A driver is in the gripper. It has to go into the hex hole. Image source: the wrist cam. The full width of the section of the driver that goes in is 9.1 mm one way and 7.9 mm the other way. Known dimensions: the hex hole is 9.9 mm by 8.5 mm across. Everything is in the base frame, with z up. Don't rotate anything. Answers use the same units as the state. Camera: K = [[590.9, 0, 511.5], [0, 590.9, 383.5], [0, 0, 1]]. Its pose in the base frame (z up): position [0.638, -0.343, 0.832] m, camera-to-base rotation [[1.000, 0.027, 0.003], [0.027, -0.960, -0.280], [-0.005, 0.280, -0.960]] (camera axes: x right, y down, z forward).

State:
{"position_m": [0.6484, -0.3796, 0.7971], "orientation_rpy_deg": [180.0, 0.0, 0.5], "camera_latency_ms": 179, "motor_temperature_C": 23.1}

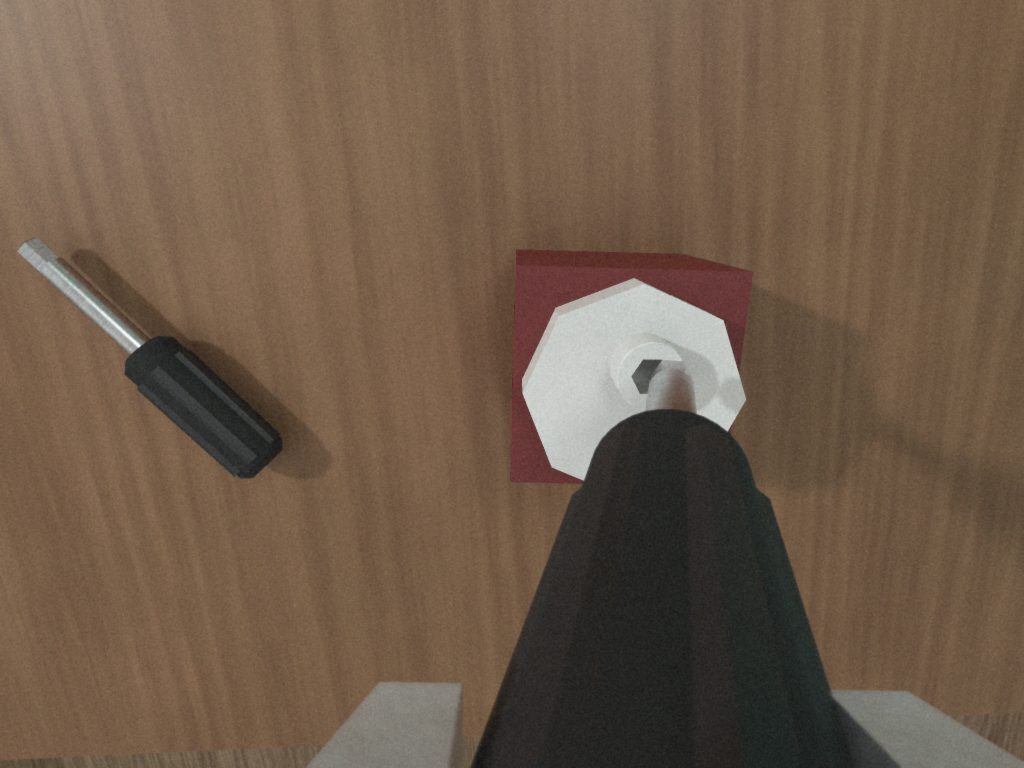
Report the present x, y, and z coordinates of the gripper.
[0.6484, -0.3796, 0.7971]
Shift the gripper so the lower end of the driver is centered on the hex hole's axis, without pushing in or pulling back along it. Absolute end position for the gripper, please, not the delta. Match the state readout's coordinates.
[0.6465, -0.3823, 0.7971]
